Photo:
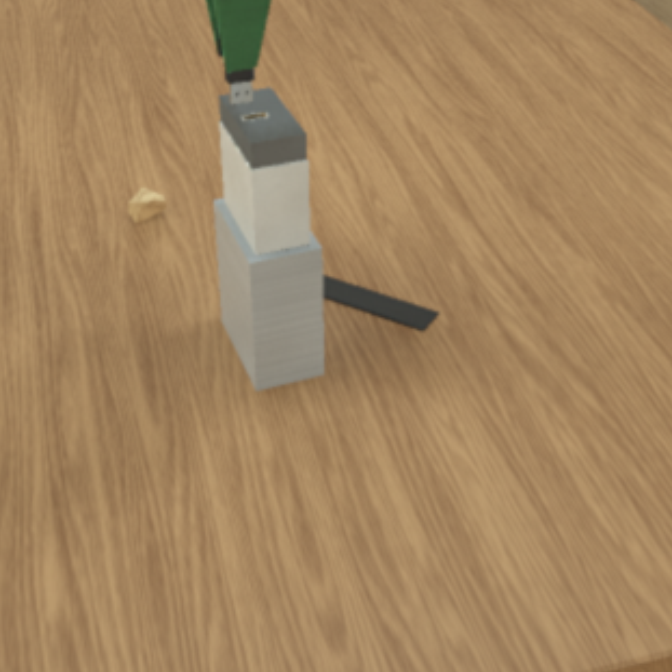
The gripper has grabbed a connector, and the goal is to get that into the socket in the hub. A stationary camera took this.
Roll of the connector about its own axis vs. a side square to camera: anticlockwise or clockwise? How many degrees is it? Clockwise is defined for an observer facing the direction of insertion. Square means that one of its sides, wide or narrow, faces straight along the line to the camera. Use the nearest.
Can't tell exactly from this view: somewhere between 4 deg clockwise and 42 deg anticlockwise. A closer look or another angle would help.
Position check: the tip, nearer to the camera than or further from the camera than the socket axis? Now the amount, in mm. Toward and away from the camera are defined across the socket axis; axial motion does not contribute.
Can't tell exactly from this view: somewhere between 11 mm nearer and 1 mm further. A closer look or another angle would help.
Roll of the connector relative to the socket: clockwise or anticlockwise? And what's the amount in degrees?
Hard to tell from this view: probably between 38 deg clockwise and 8 deg anticlockwise. A closer look or another angle would help.
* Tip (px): (241, 102)
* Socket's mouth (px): (254, 116)
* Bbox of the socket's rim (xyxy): [242, 112, 267, 120]
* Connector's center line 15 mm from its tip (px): (239, 75)
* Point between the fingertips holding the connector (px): (237, 61)
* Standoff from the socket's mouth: 10 mm
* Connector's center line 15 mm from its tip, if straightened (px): (240, 77)
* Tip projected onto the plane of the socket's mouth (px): (242, 118)
